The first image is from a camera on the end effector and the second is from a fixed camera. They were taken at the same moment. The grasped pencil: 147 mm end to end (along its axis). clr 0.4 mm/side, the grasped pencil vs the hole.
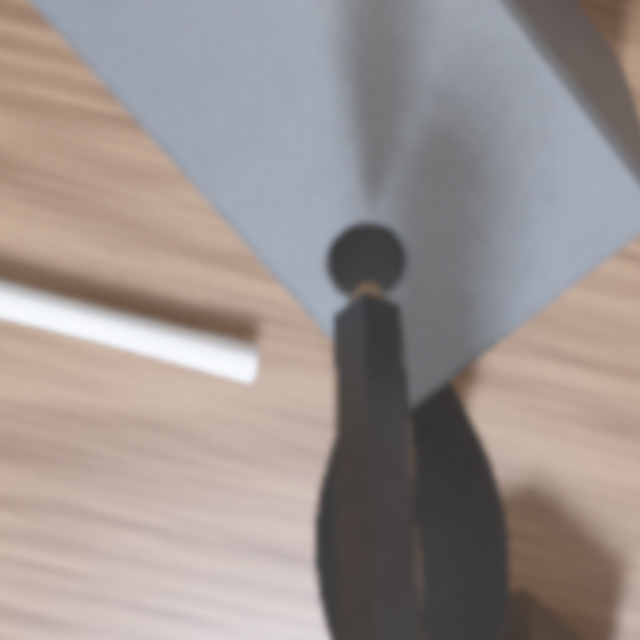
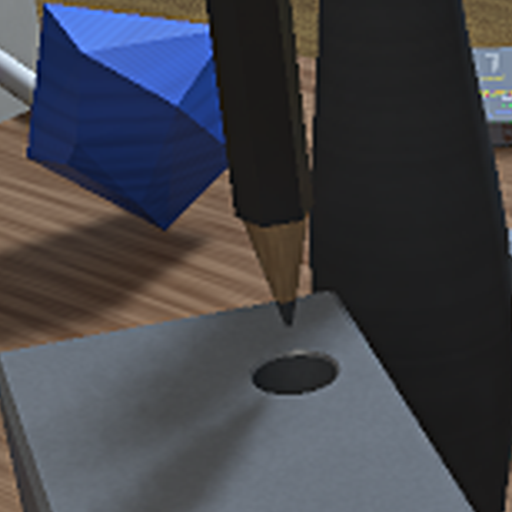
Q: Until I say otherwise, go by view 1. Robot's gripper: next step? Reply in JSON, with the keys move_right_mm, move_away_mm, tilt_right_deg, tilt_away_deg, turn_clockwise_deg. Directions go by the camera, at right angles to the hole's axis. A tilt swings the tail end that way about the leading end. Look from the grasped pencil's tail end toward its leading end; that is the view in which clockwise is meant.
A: {"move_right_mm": 0.0, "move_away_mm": 0.0, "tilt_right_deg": 0, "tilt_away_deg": 0, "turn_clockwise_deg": 0}
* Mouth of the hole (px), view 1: [366, 262]
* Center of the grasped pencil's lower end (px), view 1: [367, 281]
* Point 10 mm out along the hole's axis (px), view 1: [367, 293]
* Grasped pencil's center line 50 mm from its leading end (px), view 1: [375, 467]
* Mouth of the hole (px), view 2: [294, 372]
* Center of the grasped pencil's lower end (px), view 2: [288, 324]
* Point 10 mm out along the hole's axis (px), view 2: [285, 293]
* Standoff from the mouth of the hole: 6.1 mm
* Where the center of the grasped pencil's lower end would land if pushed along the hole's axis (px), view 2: [294, 372]
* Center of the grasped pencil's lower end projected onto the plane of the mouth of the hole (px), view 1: [366, 262]
